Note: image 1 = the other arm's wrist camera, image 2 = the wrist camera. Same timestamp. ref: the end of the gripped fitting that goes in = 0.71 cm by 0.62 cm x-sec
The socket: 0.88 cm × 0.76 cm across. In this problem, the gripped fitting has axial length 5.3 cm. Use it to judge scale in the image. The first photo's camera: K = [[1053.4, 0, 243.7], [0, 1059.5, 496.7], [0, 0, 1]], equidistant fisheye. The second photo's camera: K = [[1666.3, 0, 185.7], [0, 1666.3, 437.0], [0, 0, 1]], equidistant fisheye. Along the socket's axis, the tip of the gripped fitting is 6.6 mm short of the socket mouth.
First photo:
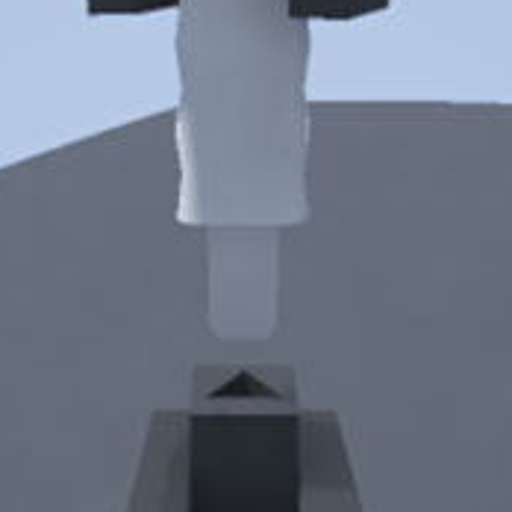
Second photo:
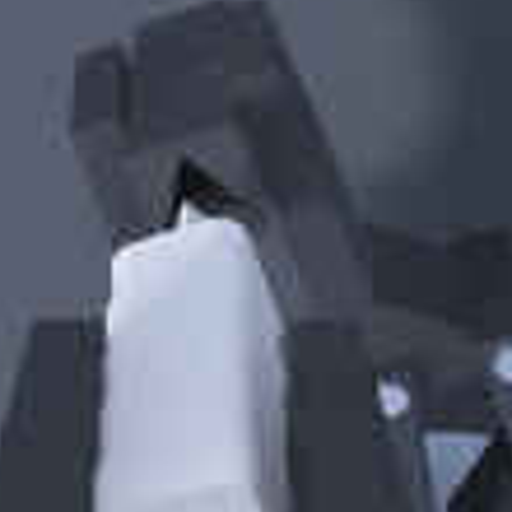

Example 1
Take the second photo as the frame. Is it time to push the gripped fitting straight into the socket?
Yes. It's lined up and straight, so slide it straight in.
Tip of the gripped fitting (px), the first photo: (243, 333)
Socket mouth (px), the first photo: (244, 388)
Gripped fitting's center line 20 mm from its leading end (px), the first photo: (243, 149)
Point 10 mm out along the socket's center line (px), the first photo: (244, 302)
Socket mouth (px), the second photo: (198, 196)
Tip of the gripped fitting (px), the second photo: (197, 228)
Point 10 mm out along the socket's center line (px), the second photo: (197, 241)
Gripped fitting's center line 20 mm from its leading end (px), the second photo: (196, 332)
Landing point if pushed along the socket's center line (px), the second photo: (197, 199)
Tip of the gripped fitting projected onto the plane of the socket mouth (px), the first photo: (243, 389)
